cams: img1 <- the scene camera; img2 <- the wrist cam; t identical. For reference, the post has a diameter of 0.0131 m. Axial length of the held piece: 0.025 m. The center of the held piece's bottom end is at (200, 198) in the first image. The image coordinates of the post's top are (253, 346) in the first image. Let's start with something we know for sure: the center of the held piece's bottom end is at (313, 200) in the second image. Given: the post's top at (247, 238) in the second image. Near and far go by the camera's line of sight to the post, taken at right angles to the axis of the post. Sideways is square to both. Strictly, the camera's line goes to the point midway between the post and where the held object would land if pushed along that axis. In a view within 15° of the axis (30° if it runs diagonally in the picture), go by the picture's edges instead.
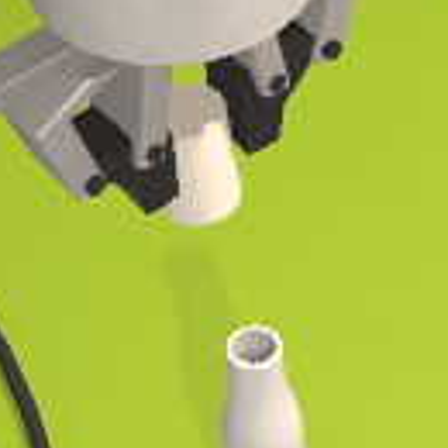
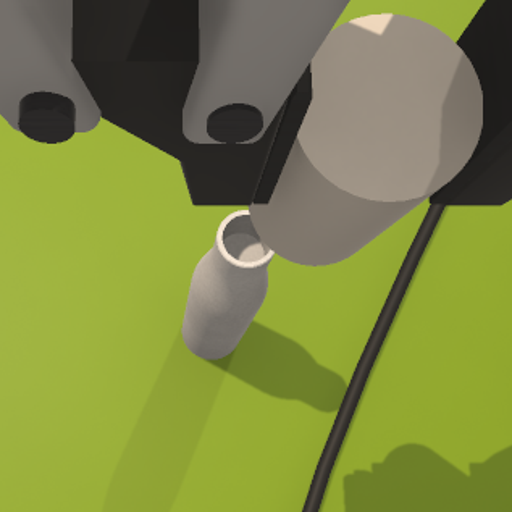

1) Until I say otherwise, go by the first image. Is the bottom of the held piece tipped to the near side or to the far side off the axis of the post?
Near side

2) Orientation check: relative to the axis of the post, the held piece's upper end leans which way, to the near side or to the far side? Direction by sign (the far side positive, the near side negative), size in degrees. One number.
6

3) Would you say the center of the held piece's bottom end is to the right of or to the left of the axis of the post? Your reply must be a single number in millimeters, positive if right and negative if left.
-8.4

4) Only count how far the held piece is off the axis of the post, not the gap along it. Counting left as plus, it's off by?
8.4 mm

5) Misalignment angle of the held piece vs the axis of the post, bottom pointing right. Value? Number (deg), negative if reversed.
4

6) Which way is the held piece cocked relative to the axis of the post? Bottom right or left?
Right

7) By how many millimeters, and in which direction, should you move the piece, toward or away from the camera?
9.5 mm toward the camera
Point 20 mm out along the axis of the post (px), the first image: (248, 288)
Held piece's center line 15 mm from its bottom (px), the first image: (190, 146)
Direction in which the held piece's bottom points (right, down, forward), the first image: [0.13, 0.63, 0.77]
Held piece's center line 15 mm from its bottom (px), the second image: (352, 152)
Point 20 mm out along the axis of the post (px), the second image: (266, 190)
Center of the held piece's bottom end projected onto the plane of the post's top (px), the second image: (259, 295)
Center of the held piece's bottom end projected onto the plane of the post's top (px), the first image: (214, 319)
